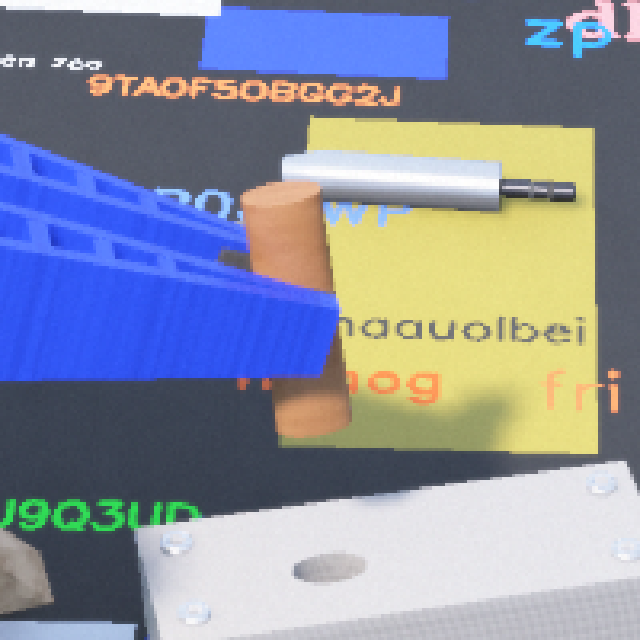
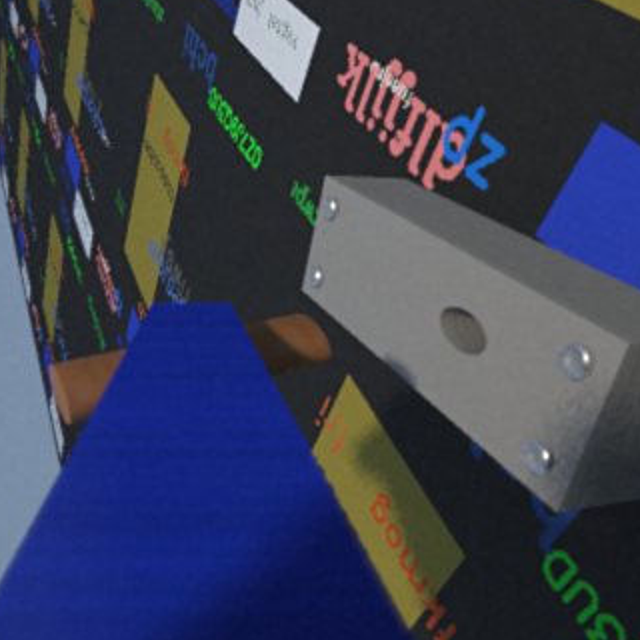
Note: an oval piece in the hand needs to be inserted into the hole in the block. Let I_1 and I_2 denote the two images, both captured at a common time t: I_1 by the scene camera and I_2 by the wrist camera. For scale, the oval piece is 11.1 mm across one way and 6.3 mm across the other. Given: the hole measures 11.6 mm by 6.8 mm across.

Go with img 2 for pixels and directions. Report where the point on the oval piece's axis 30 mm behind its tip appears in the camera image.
(115, 381)
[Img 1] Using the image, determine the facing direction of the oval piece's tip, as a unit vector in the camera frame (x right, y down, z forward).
[0.02, 0.75, 0.66]
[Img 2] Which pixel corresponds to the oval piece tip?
(310, 338)
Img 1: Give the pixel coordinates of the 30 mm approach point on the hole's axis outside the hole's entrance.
(322, 416)
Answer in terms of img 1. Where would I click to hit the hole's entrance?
(329, 568)
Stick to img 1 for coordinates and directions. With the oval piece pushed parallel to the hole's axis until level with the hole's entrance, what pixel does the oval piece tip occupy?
(322, 571)
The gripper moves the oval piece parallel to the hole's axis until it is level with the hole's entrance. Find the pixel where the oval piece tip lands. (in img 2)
(468, 330)
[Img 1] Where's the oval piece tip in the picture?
(315, 424)
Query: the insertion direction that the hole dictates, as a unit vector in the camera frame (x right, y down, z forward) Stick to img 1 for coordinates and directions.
[-0.08, 0.67, 0.74]
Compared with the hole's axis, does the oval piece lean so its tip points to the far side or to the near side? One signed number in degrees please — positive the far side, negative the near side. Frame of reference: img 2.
-0.6
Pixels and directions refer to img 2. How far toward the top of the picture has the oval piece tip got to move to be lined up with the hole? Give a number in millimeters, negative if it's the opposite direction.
0.1
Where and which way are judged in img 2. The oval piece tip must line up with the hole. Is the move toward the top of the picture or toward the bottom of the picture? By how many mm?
up, 0.1 mm
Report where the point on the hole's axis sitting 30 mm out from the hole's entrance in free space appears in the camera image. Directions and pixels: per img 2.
(300, 338)
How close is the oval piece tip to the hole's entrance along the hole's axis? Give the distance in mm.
29.2 mm
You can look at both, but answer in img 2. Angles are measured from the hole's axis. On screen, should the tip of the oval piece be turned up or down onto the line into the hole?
down
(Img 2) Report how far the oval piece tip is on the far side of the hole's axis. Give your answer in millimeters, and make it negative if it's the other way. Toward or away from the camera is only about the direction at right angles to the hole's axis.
-1.4
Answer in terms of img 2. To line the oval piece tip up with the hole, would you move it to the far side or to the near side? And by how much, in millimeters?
far side, 1.4 mm
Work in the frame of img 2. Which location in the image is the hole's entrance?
(462, 330)
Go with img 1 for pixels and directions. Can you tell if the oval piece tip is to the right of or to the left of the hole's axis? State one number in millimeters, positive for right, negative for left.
-1.1
